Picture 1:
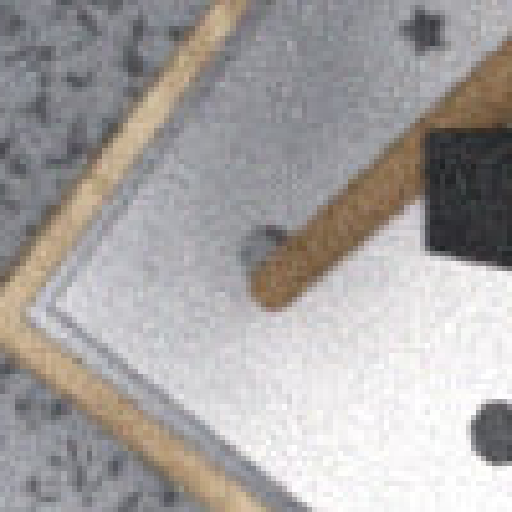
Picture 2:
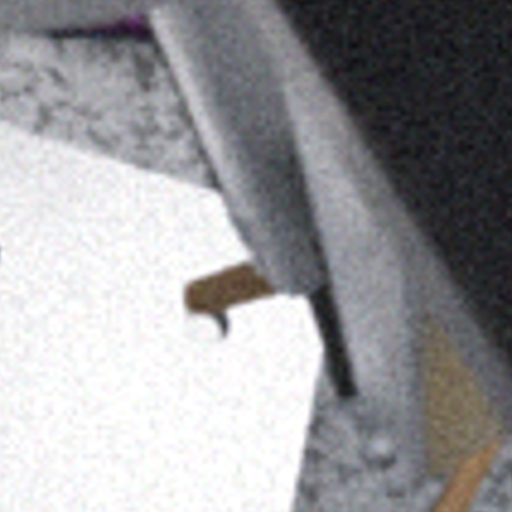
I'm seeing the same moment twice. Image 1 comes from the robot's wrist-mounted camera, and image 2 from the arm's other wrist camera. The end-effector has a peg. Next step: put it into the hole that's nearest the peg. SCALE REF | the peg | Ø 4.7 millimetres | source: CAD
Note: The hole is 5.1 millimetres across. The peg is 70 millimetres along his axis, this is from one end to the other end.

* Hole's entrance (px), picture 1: (269, 255)
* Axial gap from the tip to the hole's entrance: 0.8 mm
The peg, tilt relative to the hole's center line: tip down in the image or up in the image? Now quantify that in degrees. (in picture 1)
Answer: Down, 12°
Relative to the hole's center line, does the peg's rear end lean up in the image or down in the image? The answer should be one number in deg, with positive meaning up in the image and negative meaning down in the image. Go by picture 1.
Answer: 12
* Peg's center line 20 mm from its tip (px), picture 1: (356, 213)
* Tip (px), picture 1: (271, 288)
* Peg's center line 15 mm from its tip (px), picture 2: (234, 286)
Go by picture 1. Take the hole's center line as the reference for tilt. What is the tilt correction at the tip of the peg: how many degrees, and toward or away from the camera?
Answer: 9° away from the camera
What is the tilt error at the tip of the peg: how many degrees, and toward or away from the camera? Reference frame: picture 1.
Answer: 9° toward the camera
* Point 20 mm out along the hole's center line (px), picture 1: (337, 235)
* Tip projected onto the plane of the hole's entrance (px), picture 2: (198, 298)
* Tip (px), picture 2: (199, 296)
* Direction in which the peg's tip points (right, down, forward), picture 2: [-0.40, 0.00, 0.92]
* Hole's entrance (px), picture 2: (208, 323)
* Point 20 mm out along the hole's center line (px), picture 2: (254, 261)
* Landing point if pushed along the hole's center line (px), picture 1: (269, 289)
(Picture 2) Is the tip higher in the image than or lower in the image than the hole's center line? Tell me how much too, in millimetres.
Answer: Higher, 2.8 mm
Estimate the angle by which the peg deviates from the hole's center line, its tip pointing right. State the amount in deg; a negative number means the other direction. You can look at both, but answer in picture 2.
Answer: -2
